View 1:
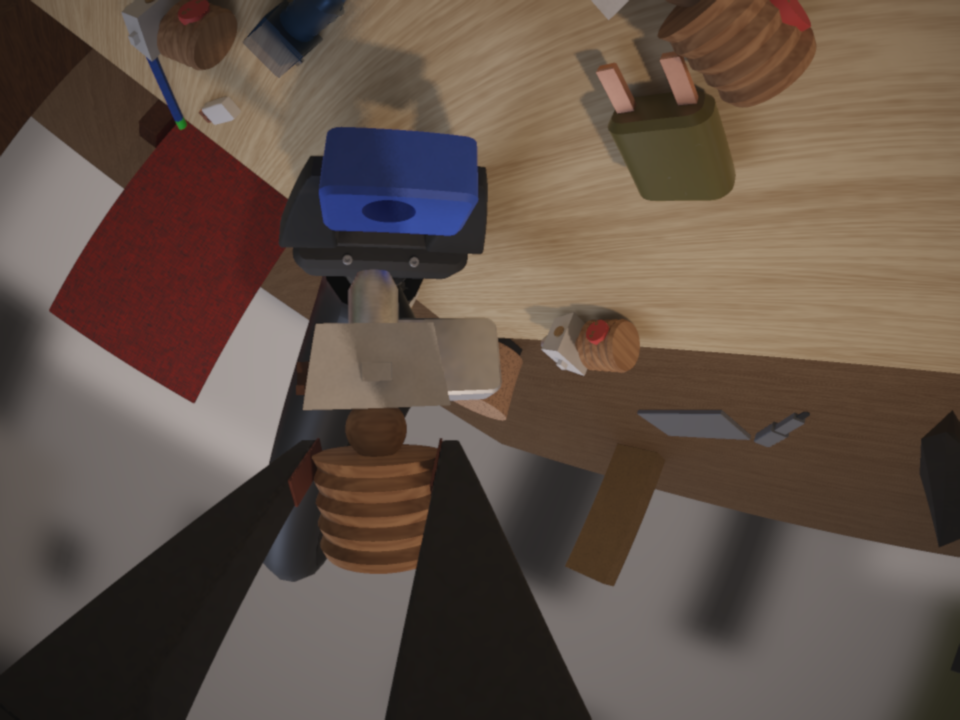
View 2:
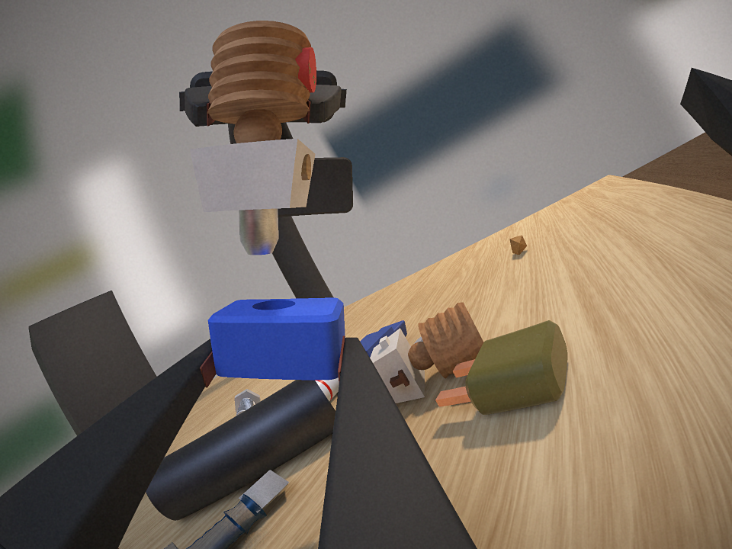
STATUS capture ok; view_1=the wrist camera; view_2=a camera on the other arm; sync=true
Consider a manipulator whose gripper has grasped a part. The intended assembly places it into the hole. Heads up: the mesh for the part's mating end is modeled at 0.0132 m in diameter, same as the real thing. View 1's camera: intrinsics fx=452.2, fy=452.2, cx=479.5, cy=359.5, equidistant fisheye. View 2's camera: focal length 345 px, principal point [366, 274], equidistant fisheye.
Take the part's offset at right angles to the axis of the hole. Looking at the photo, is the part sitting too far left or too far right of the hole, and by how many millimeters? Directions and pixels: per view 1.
Too far left, 3.4 mm

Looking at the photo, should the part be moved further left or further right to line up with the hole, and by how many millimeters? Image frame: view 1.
Further right, 3.4 mm

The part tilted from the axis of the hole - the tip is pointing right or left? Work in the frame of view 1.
Left

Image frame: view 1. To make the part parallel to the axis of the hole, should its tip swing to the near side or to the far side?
Far side
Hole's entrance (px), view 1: [388, 211]
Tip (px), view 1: [373, 273]
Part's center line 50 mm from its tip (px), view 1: [378, 463]
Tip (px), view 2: [260, 253]
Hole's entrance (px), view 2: [273, 304]
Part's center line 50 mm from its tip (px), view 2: [258, 105]
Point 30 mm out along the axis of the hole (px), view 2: [268, 216]
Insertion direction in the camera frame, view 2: [0.03, 0.99, 0.14]
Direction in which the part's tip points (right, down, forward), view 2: [0.00, 0.98, 0.21]
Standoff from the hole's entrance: 17.8 mm
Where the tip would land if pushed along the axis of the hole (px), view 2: [263, 305]
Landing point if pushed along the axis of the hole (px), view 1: [376, 212]
